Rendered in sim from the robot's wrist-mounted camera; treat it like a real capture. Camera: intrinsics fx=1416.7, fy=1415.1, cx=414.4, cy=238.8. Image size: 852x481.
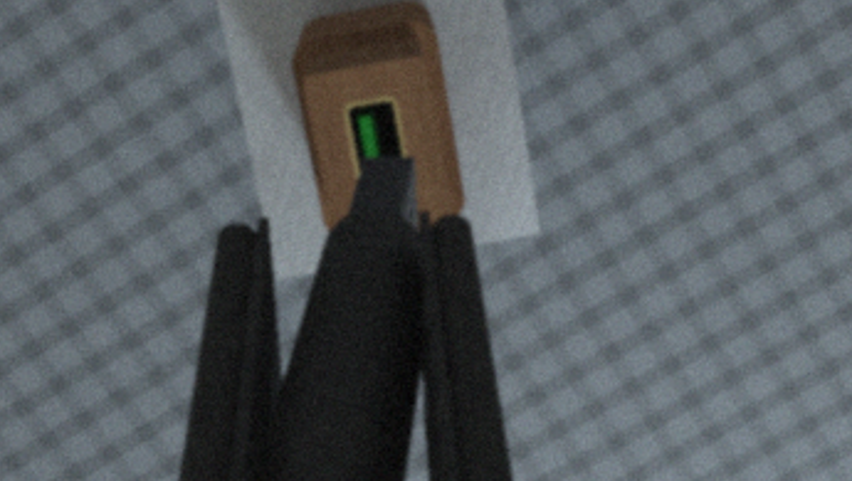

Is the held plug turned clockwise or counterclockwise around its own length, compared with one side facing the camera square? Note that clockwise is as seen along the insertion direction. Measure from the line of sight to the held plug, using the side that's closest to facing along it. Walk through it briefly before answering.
Across its leading end, its midline runs from [367, 216] to [417, 217]
Square to the camera, that would run from [367, 211] to [417, 222]
So it's rolled about 14° counterclockwise
Answer: counterclockwise

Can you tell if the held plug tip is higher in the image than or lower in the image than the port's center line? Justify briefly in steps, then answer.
Leading end at [392, 216], port at [379, 157]
Gap along the axis ≈ 36.1 mm
Pushed straight in, it lands at [389, 129]
Its miss has a component of 28.1 px up in the image
Scale that way ≈ 8.63 px/mm
Offset = 28.1 / 8.63 = 3.3 mm
Answer: higher

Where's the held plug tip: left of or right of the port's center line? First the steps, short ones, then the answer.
Leading end at [392, 216], port at [379, 157]
Gap along the axis ≈ 36.1 mm
Pushed straight in, it lands at [389, 129]
Its miss has a component of 9.2 px right
Scale that way ≈ 8.85 px/mm
Offset = 9.2 / 8.85 = 1.0 mm
Answer: right

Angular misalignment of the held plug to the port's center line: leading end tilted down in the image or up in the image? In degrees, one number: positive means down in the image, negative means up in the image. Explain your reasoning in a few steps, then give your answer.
Leading end at [392, 216]
30 mm back along its center line: [349, 411]
If it were straight, that would be at [396, 336]
The difference has a component of 78.6 px down in the image
At about 13.49 px/mm, that's 78.6 / 13.49 = 5.8 mm
Its back end leans asin(5.8 / 30) = 11° that way, so its leading end points up in the image
Answer: -11

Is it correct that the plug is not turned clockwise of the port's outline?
No

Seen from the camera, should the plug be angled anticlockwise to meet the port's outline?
Yes

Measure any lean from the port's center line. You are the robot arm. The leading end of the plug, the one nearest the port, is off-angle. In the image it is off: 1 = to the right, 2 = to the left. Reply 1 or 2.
1

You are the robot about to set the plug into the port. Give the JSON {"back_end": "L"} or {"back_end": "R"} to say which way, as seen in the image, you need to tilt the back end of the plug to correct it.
{"back_end": "R"}

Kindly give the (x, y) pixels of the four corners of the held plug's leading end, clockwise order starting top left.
[363, 155], [415, 155], [420, 276], [370, 275]

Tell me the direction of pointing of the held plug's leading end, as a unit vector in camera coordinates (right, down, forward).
[0.08, -0.47, 0.88]

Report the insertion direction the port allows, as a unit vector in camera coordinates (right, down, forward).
[-0.03, -0.29, 0.96]

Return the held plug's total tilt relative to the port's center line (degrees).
13
